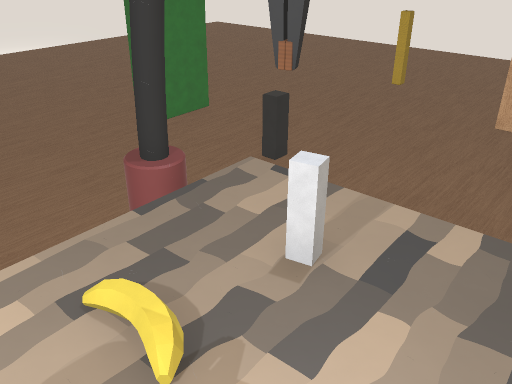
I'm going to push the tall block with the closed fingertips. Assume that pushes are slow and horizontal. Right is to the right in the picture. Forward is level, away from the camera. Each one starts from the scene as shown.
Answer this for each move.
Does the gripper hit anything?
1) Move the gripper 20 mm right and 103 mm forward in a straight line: No
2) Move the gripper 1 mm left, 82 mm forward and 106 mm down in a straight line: No
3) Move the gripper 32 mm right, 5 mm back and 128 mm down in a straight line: No
